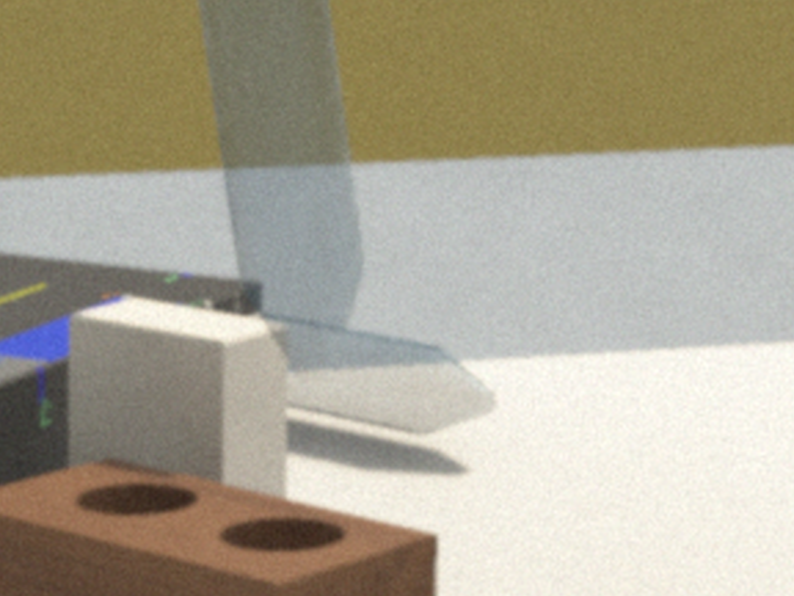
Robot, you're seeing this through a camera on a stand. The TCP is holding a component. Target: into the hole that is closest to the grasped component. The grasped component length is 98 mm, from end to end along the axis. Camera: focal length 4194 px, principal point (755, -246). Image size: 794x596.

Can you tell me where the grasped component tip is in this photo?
(317, 379)
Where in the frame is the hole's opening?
(282, 534)
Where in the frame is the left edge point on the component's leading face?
(302, 382)
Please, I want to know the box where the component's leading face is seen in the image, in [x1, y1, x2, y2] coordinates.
[302, 374, 333, 385]
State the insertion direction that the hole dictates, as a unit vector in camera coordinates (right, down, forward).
[-0.02, 1.00, 0.09]
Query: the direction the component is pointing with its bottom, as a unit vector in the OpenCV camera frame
[0.11, 0.97, 0.19]
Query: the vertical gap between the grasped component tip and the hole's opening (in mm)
22.8
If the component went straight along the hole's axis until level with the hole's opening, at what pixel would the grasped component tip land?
(316, 538)
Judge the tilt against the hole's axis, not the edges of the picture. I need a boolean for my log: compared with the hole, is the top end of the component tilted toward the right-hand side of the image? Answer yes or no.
no
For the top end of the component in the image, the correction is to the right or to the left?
right
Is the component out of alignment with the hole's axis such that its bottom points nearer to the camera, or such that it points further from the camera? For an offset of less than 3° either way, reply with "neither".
Further
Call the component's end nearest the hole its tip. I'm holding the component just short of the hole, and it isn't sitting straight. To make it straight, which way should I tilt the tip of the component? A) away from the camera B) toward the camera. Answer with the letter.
B
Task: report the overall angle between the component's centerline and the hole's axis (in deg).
9.8
